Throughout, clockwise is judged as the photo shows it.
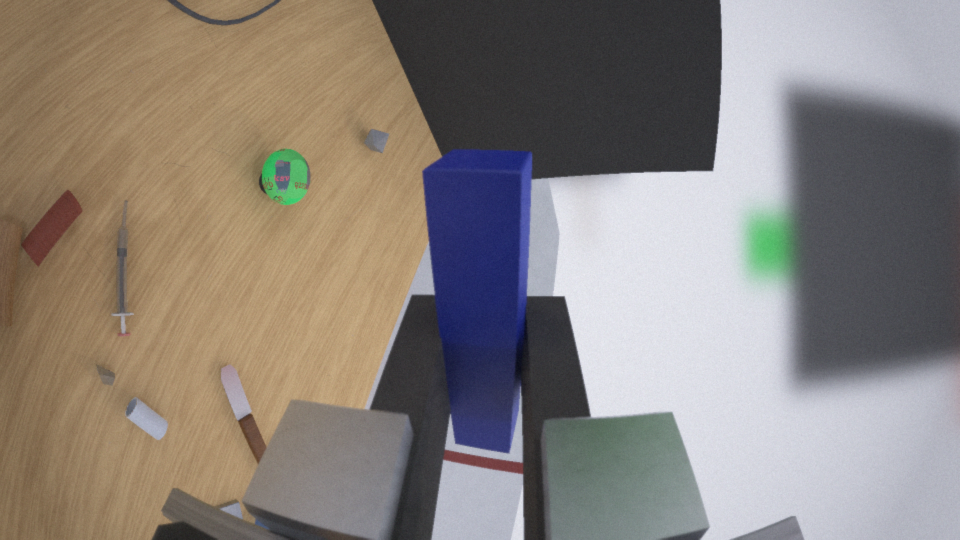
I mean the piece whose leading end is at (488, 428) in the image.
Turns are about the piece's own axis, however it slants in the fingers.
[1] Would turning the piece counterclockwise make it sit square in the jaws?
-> Yes

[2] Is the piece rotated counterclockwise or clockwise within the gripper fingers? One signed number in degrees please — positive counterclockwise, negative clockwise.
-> -10
